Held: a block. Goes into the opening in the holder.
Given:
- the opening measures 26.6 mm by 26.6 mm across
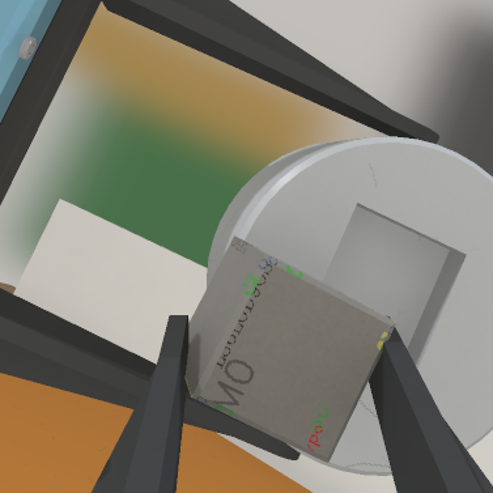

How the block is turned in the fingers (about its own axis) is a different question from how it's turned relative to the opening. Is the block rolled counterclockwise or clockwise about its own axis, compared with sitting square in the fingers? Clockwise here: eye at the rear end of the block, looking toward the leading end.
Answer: Clockwise

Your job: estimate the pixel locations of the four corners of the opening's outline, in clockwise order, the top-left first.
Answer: (357, 202), (466, 254), (417, 370), (304, 320)

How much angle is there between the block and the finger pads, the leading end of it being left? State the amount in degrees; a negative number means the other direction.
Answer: +9

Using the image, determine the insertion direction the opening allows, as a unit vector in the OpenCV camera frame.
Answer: [-0.16, 0.03, 0.99]

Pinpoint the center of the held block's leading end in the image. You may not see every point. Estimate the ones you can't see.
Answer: (259, 319)

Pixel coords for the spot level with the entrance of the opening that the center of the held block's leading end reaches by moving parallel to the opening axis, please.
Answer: (258, 318)

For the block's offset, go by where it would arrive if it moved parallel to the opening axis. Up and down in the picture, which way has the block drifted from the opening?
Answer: Down

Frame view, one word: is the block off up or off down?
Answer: down

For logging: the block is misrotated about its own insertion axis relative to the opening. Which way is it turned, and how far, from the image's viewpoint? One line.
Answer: clockwise 3 degrees

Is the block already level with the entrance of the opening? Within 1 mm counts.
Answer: Yes

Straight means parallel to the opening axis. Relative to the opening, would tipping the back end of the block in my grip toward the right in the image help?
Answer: No

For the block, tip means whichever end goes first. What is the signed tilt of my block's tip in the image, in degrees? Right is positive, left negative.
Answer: -2°

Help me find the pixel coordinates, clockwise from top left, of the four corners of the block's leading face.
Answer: (235, 241), (334, 292), (282, 396), (181, 346)

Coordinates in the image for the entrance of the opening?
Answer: (387, 286)

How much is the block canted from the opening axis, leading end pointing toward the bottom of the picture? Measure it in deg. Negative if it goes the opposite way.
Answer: 0

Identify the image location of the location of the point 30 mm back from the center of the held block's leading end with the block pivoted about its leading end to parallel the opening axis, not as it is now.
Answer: (287, 355)

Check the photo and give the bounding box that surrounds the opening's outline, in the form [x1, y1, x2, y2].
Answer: [304, 202, 466, 370]

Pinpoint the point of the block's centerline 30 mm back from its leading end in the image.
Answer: (292, 354)

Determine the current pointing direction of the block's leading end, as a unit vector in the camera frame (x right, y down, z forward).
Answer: [-0.18, 0.03, 0.98]

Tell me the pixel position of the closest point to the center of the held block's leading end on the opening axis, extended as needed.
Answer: (388, 287)

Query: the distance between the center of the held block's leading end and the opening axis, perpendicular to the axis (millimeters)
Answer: 28.0 mm
